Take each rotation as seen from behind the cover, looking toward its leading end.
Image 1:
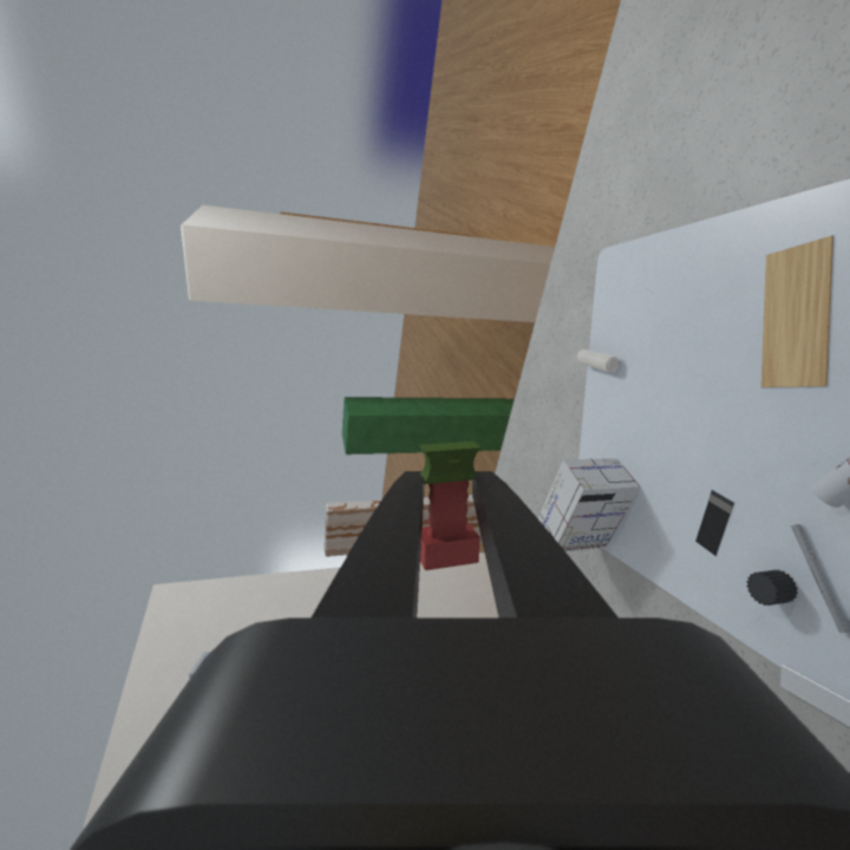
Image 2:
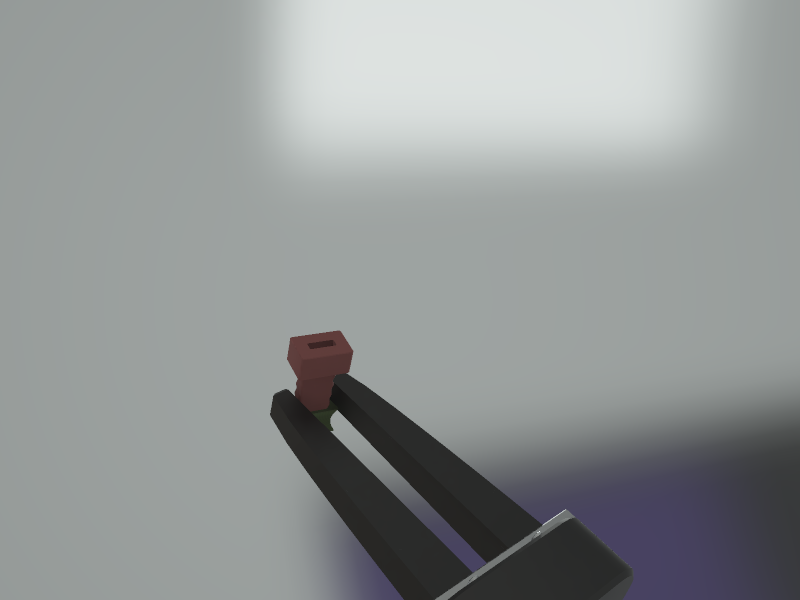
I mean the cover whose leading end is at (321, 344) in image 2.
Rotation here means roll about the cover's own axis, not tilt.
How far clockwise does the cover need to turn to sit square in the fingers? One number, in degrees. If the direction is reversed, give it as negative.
16.9
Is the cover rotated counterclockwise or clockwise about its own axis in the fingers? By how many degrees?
16.9° counterclockwise
